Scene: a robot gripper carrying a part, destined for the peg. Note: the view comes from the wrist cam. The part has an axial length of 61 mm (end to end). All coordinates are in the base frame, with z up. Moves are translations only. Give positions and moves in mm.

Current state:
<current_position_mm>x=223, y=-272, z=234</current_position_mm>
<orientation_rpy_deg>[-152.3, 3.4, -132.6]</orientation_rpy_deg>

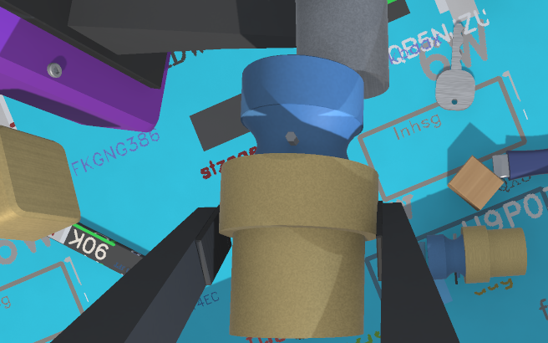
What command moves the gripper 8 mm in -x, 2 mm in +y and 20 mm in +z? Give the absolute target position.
x=215, y=-270, z=254
